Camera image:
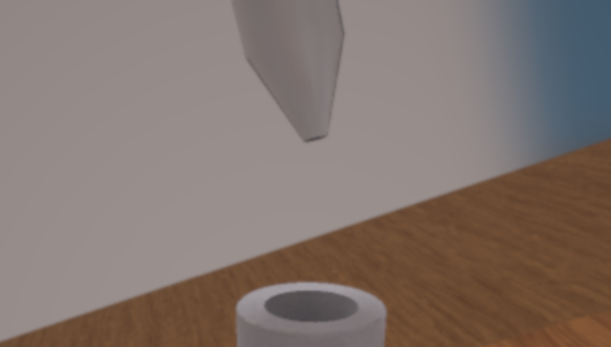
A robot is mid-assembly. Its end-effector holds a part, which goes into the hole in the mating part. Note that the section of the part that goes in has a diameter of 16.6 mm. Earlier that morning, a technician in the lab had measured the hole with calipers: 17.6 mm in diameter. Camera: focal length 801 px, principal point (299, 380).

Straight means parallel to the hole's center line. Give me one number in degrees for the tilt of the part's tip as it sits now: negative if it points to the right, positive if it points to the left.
-14°
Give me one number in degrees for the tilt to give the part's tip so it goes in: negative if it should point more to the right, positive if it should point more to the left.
+14°
